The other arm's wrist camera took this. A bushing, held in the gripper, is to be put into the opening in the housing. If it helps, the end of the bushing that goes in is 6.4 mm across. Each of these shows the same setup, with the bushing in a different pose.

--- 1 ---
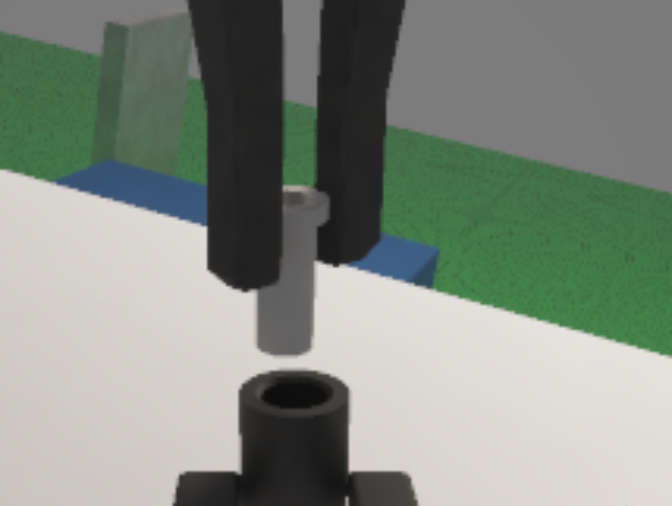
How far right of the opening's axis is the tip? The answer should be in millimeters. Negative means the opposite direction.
-1.2

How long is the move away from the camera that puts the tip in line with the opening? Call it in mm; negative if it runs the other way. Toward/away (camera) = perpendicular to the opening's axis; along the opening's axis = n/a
-1.1

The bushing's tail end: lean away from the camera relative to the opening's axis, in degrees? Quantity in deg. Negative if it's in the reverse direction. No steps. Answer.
-3

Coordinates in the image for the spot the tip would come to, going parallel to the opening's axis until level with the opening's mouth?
(284, 387)

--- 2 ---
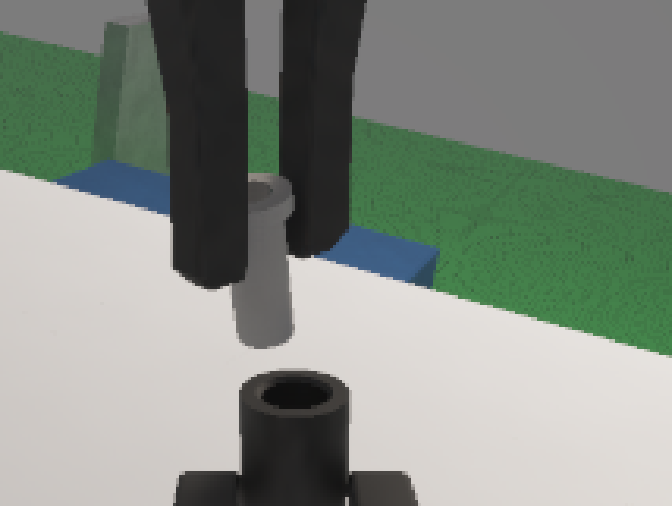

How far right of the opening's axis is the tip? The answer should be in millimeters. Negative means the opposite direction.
-3.2

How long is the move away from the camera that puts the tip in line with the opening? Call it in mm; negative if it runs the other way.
1.4

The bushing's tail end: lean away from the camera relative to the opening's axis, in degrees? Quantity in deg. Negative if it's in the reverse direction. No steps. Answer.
-12

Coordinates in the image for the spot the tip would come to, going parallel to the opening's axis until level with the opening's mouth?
(265, 397)

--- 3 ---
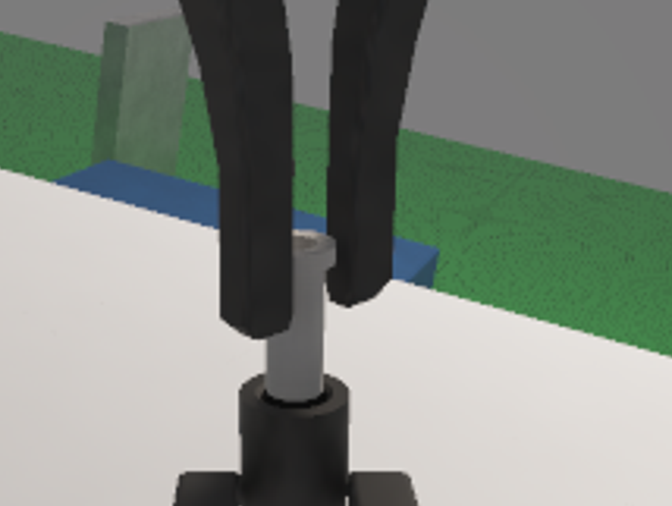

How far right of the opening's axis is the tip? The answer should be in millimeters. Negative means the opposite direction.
0.0

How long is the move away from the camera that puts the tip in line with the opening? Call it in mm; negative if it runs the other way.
0.0

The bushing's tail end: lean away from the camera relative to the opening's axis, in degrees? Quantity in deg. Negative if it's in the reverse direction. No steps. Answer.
0

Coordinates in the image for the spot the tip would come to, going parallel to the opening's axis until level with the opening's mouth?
(294, 392)

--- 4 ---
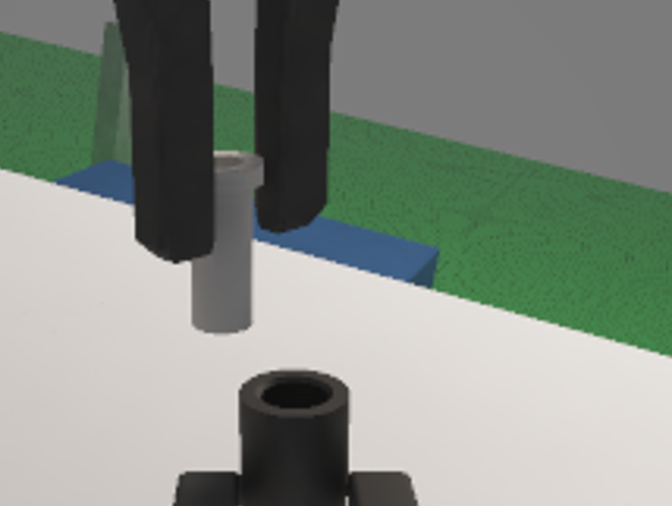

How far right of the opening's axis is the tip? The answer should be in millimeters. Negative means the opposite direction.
-7.7

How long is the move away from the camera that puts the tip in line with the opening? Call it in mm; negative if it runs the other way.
6.6

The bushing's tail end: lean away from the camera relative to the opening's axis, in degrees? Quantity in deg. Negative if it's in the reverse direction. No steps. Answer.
0

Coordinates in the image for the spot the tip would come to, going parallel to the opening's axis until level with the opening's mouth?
(224, 418)

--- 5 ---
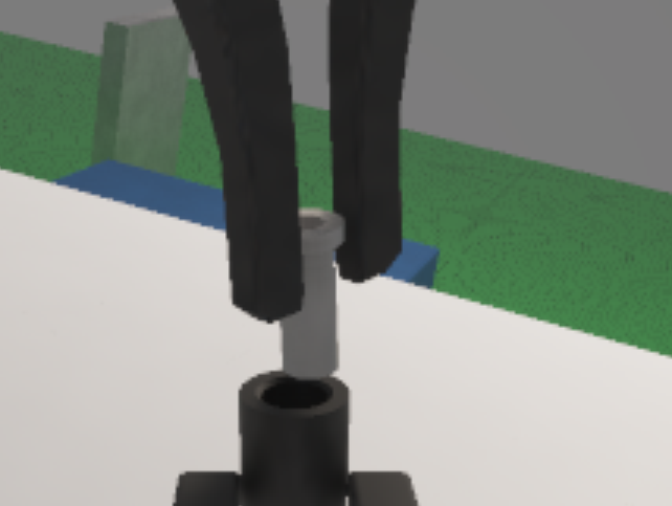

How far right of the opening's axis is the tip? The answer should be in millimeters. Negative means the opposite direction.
1.8

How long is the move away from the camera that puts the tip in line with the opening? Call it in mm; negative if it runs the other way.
-1.8

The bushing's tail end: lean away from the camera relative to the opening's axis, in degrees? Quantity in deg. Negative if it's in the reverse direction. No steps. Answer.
-3

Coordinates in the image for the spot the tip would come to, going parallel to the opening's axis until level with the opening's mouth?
(310, 385)

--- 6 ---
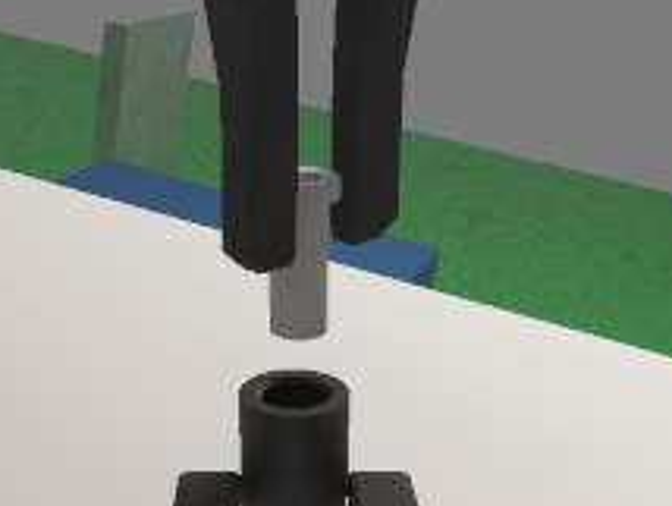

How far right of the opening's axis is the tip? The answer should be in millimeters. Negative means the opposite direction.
0.4

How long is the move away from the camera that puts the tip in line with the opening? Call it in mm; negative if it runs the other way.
0.4

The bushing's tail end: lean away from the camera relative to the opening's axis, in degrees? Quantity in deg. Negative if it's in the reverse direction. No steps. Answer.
0

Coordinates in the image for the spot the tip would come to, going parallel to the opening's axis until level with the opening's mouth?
(297, 393)

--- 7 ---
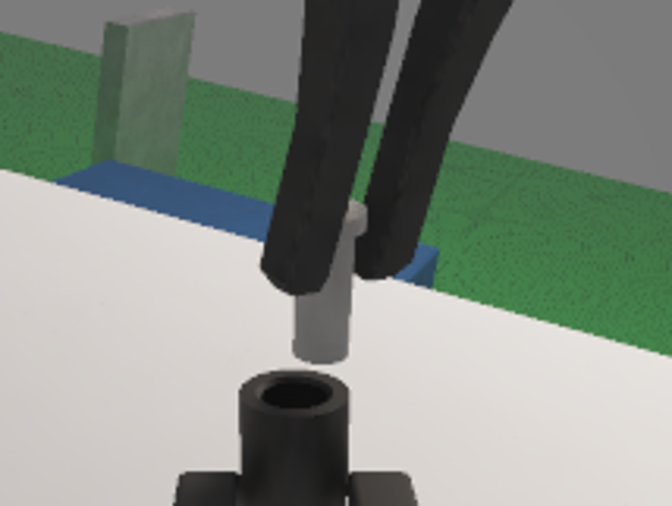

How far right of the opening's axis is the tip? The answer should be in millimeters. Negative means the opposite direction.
2.9

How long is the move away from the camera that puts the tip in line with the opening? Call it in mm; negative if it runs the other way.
-3.0

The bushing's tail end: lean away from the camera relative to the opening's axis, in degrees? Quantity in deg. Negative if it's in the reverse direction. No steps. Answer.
-2

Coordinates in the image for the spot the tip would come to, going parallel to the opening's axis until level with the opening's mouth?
(320, 381)

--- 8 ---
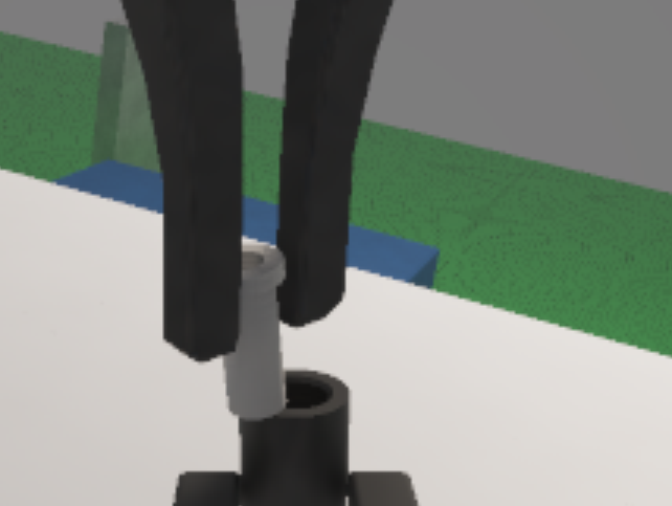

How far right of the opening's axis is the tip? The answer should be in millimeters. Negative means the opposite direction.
-4.1

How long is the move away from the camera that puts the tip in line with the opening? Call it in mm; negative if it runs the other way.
4.2

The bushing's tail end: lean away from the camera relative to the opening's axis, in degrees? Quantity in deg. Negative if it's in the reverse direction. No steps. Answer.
-5

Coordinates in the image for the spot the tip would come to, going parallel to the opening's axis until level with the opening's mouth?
(257, 408)
